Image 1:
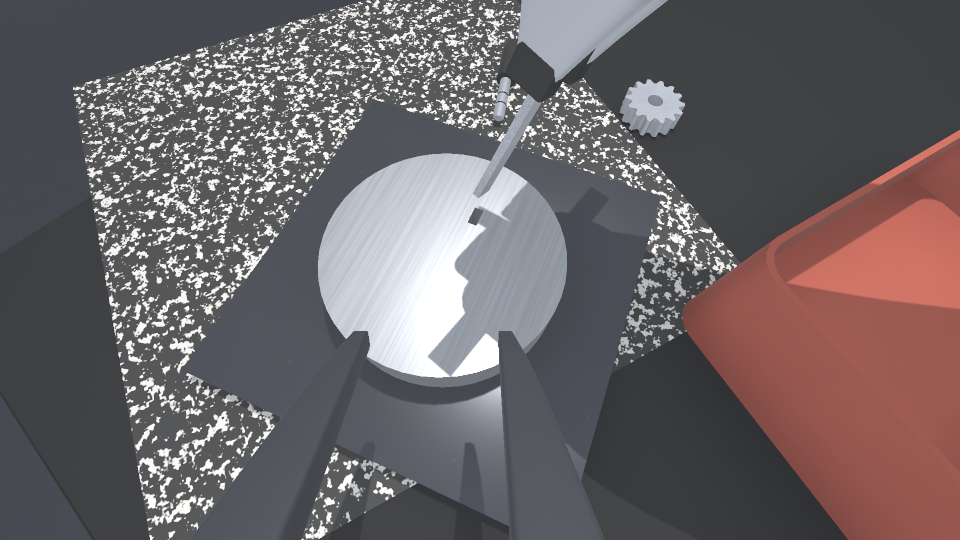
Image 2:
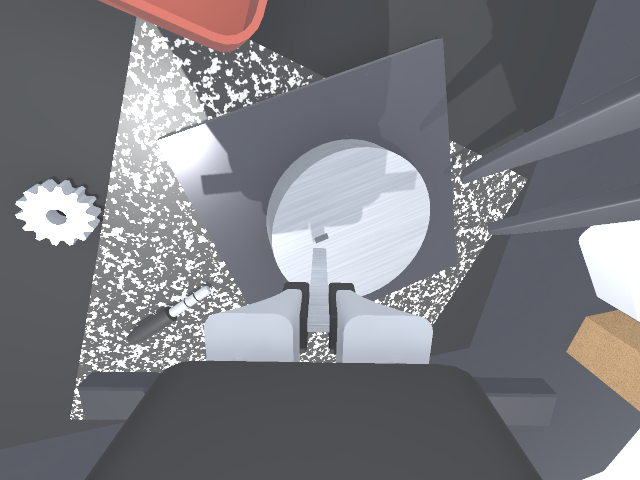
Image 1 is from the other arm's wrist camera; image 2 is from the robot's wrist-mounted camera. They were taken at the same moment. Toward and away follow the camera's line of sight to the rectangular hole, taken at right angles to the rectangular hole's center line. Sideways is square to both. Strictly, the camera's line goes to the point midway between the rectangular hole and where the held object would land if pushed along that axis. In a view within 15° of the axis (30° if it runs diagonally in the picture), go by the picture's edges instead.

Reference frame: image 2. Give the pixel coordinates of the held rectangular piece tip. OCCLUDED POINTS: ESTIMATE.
(319, 250)

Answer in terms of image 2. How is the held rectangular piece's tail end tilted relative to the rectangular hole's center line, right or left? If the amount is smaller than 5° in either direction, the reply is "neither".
left

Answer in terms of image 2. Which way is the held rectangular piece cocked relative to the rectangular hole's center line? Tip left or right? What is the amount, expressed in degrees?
right, 9°

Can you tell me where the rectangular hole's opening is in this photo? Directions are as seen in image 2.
(321, 238)

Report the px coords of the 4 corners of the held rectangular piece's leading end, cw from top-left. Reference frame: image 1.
(472, 193), (483, 186), (488, 191), (477, 198)

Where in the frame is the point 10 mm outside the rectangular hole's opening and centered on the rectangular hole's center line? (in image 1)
(475, 203)

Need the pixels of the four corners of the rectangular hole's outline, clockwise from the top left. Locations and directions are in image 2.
(314, 238), (327, 232), (328, 238), (316, 243)

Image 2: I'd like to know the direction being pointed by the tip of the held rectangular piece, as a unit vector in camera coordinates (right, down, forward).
[0.00, -0.29, 0.96]

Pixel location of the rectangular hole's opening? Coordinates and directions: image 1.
(475, 216)

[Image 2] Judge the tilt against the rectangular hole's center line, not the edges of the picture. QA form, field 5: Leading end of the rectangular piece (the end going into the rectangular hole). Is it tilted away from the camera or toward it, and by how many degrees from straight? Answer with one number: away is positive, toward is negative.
18°

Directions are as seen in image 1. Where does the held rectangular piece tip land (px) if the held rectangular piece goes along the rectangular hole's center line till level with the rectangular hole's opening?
(480, 208)

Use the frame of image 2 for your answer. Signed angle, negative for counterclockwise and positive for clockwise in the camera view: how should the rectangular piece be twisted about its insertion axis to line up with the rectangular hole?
-19°

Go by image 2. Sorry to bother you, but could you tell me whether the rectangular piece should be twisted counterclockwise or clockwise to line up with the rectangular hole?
Counterclockwise

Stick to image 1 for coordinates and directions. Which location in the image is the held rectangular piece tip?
(480, 192)

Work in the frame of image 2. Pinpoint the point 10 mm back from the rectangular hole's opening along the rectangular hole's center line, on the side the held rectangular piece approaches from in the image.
(326, 246)

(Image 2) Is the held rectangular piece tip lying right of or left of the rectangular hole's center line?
left

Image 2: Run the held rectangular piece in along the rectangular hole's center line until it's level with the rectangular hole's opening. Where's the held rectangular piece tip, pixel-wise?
(314, 241)

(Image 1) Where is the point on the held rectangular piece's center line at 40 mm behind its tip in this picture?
(524, 117)

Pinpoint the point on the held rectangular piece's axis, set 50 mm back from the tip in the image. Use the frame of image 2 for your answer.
(319, 290)

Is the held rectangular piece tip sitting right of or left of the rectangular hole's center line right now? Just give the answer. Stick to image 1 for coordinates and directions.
right

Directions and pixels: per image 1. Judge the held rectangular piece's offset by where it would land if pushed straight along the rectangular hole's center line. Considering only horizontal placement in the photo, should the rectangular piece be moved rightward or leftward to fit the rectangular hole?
It should be moved leftward.
